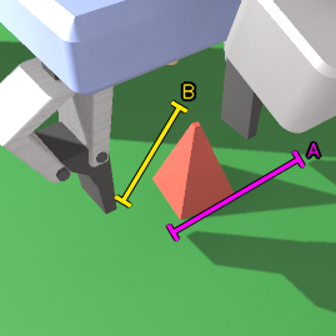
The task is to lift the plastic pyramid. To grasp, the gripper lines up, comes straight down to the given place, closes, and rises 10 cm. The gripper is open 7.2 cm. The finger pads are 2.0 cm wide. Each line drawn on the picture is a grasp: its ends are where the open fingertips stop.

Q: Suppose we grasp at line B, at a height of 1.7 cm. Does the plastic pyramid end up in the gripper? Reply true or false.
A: false
